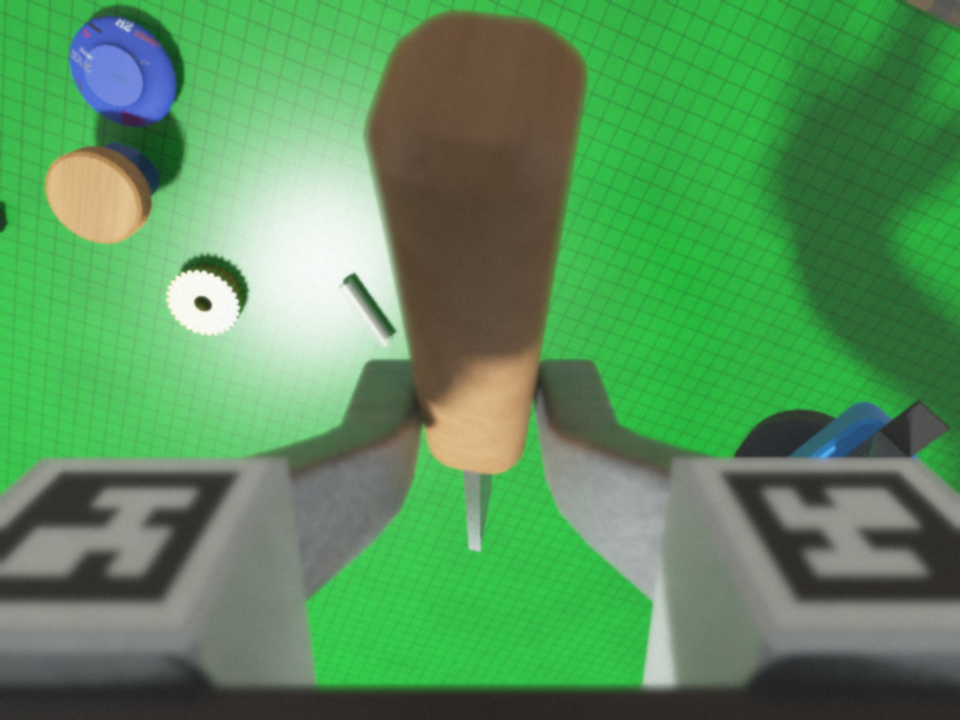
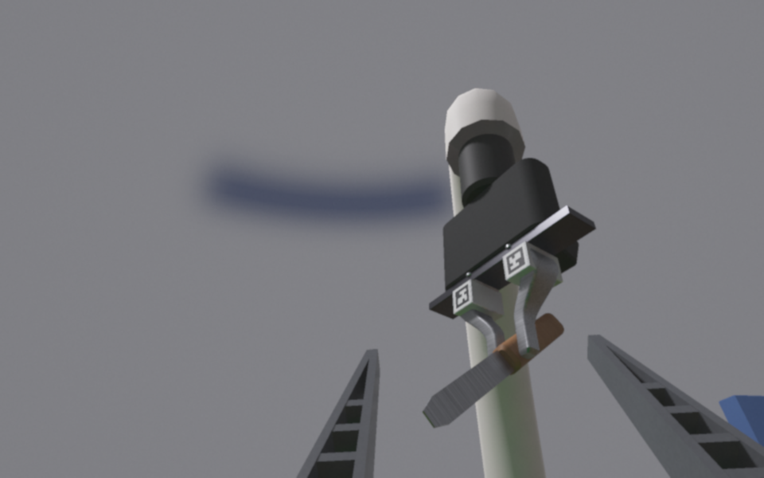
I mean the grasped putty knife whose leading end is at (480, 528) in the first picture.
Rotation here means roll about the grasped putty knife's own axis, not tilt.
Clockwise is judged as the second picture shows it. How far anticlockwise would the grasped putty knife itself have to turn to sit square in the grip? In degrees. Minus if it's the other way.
-11

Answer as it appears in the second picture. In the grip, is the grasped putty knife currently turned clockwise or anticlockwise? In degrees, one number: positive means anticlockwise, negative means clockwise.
+11

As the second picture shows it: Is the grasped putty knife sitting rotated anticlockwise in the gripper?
yes
